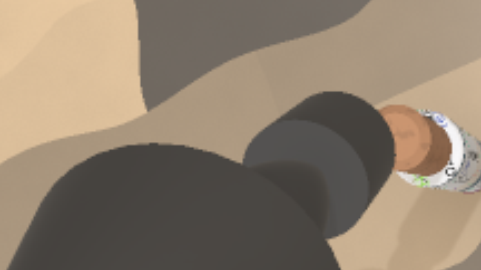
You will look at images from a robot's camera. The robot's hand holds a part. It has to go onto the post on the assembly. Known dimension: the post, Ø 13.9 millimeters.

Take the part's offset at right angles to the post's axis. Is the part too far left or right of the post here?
left
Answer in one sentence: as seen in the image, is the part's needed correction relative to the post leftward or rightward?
Its needed correction is rightward.
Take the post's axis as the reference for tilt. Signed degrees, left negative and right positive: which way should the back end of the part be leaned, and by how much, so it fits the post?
+2°
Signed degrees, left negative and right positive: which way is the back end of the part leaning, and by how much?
-2°
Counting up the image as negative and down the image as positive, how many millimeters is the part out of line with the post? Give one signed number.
+3.1 mm
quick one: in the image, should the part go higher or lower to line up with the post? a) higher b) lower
a
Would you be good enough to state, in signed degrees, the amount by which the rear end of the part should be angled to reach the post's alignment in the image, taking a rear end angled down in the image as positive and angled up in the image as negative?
-19°
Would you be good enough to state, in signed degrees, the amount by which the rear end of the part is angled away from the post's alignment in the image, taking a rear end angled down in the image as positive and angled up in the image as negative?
+19°
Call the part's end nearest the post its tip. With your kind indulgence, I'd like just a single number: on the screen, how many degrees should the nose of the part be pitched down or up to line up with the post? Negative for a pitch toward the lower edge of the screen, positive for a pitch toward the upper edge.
-19°
